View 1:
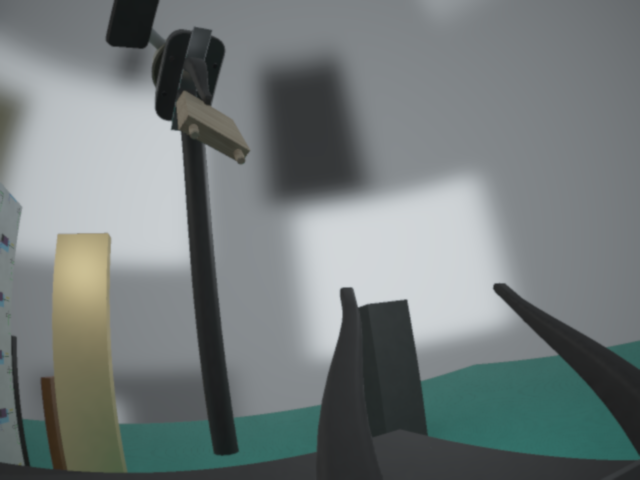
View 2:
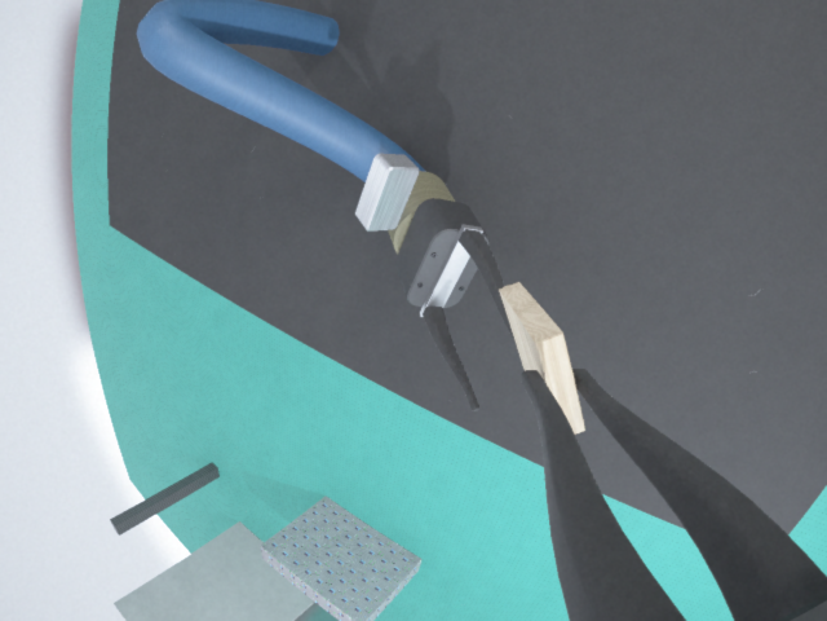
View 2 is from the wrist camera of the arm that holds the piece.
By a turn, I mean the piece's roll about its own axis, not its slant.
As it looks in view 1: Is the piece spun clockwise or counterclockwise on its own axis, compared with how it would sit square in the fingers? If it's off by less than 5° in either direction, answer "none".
Clockwise

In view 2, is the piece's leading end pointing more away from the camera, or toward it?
Away

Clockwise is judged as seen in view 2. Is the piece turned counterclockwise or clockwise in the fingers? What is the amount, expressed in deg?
Counterclockwise, 22°

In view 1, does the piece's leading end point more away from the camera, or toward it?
Toward

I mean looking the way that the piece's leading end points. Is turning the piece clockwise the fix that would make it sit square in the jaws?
Yes

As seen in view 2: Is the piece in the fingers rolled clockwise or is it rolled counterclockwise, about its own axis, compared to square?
Counterclockwise
